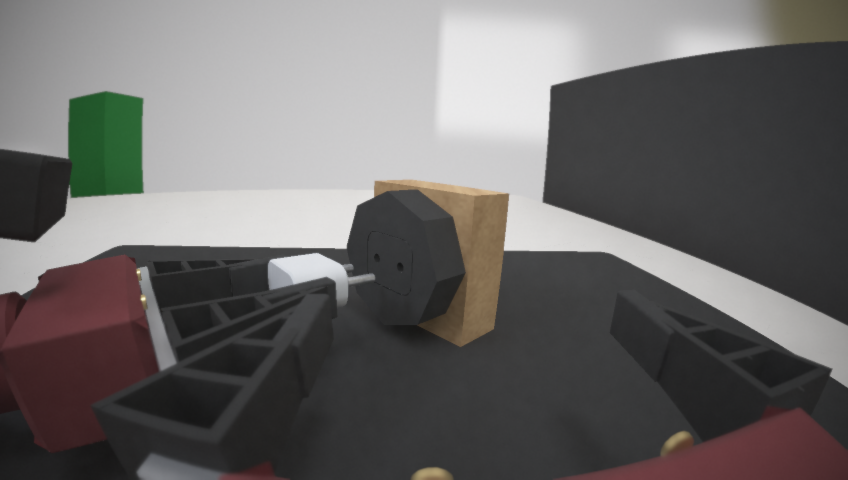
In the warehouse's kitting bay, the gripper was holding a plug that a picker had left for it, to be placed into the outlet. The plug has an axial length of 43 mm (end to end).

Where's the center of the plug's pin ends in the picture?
(362, 272)
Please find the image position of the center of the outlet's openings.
(388, 262)
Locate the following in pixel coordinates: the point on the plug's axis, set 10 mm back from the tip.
(344, 275)
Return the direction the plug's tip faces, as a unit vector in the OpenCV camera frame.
[0.74, -0.11, 0.67]
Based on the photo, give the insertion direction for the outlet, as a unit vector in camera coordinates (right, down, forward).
[0.71, -0.14, 0.69]
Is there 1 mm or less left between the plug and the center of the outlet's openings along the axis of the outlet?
No
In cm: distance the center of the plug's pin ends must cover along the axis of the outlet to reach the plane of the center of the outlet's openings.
1.67 cm
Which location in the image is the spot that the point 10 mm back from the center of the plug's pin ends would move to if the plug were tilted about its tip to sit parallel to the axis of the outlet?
(345, 276)
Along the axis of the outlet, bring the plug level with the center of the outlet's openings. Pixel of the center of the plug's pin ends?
(388, 266)
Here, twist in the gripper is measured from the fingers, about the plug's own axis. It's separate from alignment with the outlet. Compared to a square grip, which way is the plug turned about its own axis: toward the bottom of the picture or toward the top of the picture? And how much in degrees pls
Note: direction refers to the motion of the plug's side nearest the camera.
0°
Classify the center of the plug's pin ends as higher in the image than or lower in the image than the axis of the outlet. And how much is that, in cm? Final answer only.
0.20 cm lower
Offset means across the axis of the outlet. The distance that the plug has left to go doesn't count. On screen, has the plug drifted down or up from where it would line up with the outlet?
Down
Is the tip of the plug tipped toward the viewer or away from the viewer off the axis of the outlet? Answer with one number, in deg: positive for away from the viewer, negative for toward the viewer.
-1
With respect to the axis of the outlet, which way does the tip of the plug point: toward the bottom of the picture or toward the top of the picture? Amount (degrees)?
2° down
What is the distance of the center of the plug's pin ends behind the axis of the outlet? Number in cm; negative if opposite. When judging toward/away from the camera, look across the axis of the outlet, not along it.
0.07
